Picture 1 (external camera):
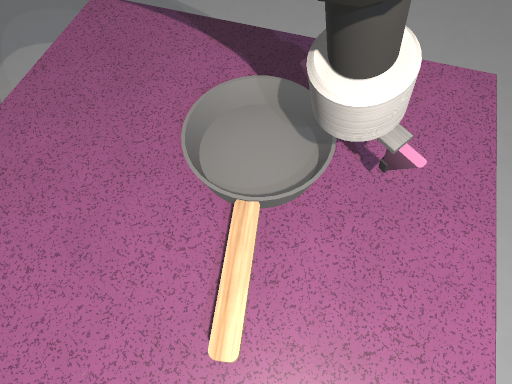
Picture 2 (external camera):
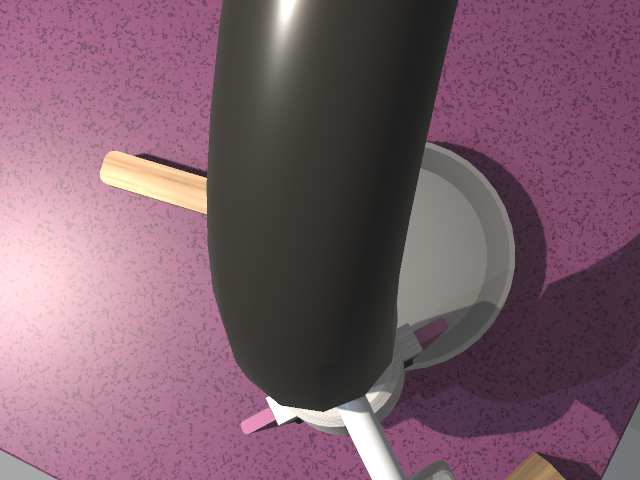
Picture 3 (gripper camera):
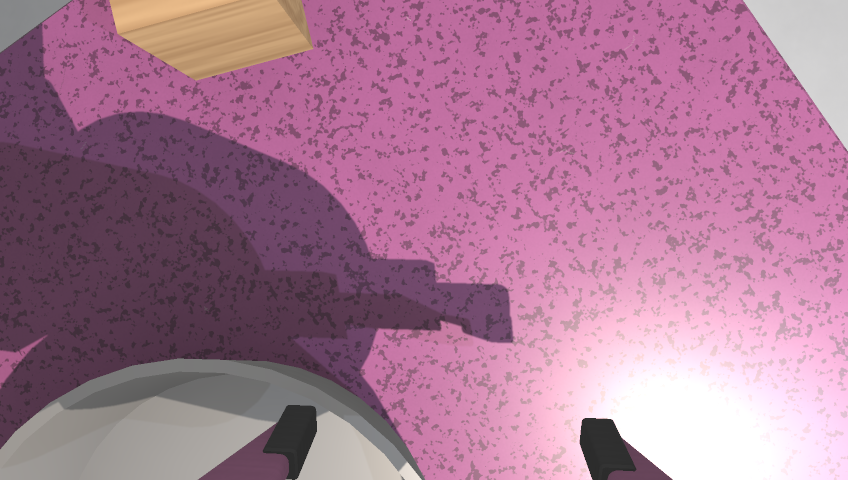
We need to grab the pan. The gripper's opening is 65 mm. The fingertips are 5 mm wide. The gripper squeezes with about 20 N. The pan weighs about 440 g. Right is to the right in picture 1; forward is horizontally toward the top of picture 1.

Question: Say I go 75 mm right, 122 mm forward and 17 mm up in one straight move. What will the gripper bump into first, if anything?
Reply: Nothing
